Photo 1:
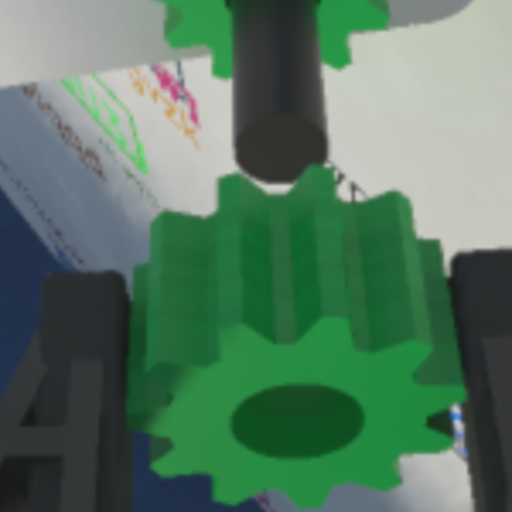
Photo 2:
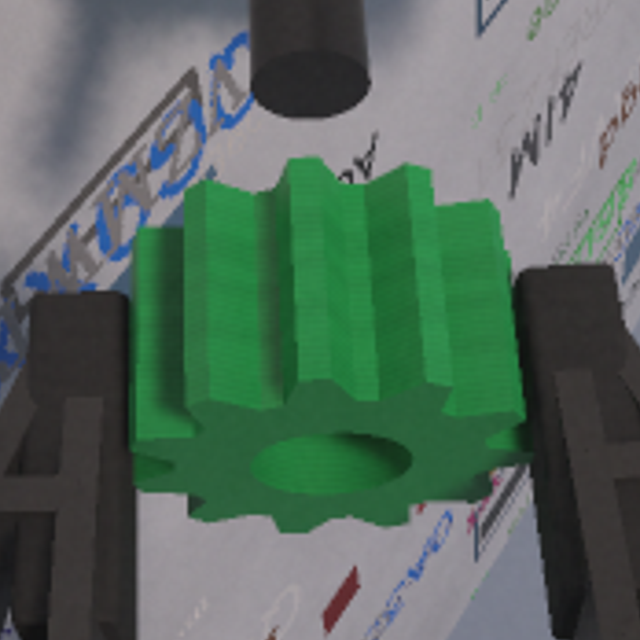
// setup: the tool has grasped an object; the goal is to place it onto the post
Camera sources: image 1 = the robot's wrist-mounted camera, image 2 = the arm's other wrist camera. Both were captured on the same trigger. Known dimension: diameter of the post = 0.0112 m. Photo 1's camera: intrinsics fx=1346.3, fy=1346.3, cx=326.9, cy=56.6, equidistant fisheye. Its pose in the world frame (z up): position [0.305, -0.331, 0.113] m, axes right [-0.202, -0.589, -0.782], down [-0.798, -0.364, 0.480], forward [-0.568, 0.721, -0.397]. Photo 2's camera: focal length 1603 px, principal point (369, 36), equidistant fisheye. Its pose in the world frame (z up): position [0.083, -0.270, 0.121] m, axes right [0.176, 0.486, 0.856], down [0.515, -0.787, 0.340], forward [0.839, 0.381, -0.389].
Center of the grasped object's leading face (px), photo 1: (288, 275)
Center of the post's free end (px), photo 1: (281, 150)
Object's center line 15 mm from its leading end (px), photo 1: (295, 389)
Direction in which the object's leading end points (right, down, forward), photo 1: [-0.06, -0.64, 0.76]
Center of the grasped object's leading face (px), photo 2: (319, 260)
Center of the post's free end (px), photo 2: (310, 85)
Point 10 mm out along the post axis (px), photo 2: (315, 176)
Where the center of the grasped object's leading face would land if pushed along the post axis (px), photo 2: (310, 84)
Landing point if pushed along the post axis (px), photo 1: (281, 152)

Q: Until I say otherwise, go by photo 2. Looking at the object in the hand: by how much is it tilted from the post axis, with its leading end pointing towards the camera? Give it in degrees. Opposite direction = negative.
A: 0

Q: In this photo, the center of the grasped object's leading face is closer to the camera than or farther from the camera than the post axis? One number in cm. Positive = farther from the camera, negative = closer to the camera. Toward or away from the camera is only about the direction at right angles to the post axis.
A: -0.02

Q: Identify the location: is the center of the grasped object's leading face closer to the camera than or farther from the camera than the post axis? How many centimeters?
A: Closer, 0.02 cm

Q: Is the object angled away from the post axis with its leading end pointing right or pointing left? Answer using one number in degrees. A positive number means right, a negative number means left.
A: 0
